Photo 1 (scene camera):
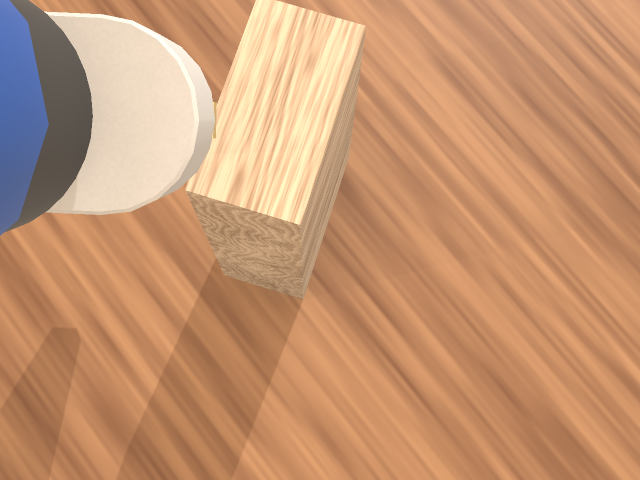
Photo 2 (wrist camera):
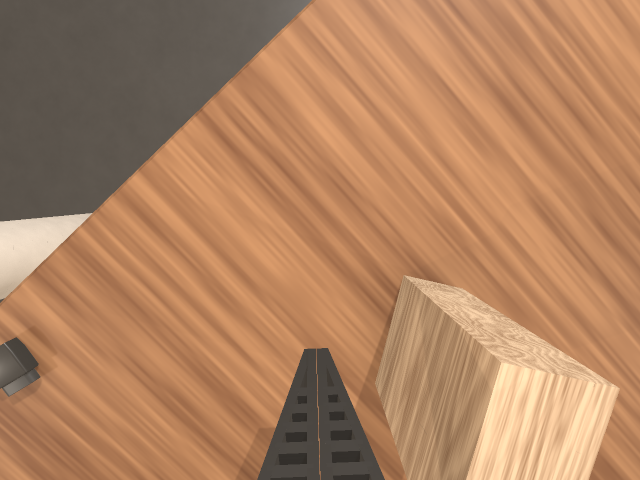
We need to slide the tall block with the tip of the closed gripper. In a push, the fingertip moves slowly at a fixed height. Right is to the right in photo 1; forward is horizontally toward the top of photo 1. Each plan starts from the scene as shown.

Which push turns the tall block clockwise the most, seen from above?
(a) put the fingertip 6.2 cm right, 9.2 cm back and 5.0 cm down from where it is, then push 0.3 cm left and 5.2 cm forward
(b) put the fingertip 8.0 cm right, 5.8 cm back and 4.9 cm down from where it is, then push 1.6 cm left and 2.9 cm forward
(b)
